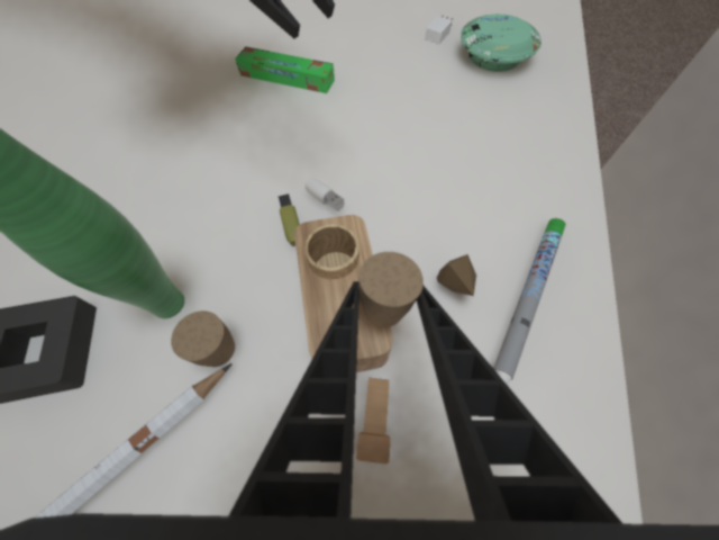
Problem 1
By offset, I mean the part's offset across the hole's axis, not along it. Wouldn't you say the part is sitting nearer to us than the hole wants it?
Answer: Yes
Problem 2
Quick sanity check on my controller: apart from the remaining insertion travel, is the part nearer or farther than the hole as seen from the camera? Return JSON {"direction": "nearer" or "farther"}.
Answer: {"direction": "nearer"}
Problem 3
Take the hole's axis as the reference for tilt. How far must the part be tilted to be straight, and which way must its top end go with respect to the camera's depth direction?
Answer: 4.3 degrees, top end toward the camera
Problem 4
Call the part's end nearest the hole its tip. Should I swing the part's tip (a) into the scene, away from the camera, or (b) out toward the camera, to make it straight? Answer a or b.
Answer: a
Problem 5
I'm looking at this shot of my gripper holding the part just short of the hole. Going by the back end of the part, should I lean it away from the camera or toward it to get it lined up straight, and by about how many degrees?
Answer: Toward the camera, 4.3°
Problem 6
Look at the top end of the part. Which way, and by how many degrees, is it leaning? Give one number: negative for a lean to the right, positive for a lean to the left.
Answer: -4.1°
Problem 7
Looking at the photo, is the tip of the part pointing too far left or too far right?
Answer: It's pointing too far left.
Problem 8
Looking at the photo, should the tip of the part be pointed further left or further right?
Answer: It should be pointed further right.
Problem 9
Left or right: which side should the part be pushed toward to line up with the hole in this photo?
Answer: left
